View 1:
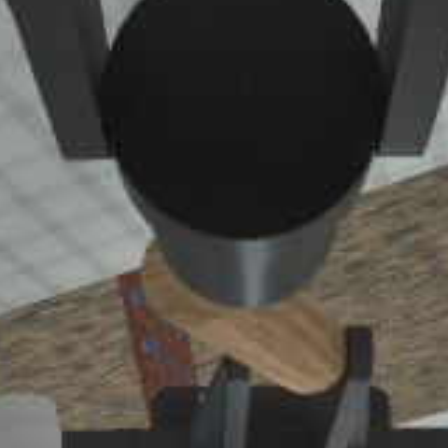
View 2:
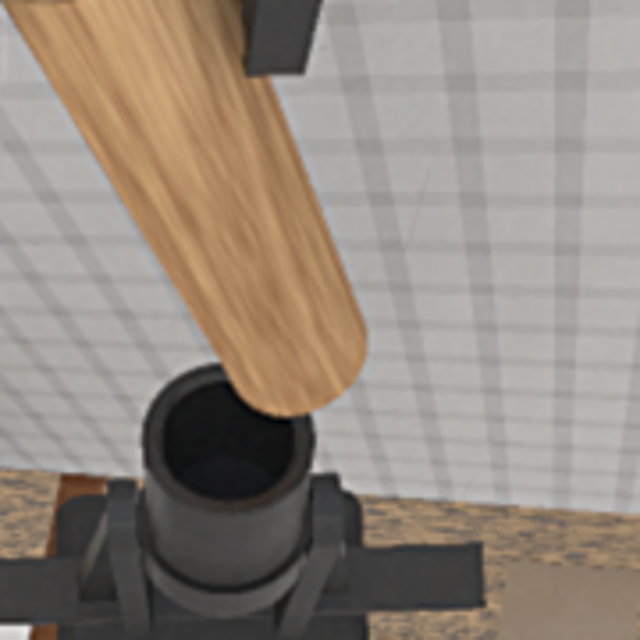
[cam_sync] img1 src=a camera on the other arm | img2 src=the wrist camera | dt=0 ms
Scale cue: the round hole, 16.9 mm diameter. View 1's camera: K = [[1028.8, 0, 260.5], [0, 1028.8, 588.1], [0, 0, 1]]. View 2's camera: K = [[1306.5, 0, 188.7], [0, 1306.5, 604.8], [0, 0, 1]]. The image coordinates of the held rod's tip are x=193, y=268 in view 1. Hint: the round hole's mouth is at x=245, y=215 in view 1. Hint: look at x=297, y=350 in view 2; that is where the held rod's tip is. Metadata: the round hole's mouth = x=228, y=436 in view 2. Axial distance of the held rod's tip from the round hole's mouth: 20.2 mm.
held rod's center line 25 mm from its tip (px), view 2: x=232, y=217
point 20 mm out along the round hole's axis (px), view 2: x=232, y=349
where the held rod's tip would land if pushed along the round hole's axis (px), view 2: x=286, y=437
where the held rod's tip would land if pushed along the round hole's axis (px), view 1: x=184, y=221
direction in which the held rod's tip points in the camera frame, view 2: [0.32, 0.32, 0.89]
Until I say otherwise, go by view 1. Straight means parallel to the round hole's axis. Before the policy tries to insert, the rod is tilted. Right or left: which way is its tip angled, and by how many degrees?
Left, 18.2 degrees
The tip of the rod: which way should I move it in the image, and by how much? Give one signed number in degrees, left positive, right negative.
-18.2°
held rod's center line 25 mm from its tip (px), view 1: x=250, y=310
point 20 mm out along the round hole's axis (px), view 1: x=245, y=264
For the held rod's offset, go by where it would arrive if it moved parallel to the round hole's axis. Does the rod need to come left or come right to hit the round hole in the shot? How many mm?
Right, 7.2 mm
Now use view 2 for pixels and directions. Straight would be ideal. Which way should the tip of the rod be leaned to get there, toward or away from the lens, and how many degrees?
Toward the lens, 2.8°
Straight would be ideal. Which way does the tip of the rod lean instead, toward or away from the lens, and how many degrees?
Away from the lens, 2.8°
